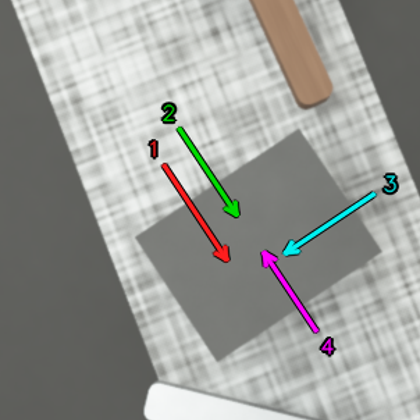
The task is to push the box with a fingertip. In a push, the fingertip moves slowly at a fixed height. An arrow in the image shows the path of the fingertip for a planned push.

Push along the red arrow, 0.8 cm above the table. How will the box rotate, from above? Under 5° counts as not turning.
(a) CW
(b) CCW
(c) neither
b
